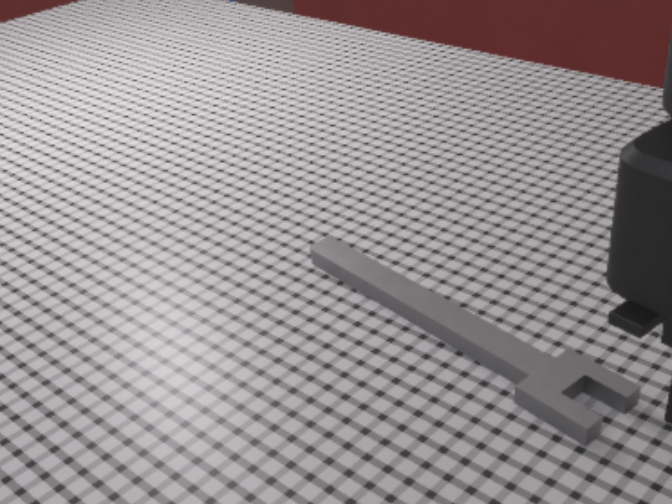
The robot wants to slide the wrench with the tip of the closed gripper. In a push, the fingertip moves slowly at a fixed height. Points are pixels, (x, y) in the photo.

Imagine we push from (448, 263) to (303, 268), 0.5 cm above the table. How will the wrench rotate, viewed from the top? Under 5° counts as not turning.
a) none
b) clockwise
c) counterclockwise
c
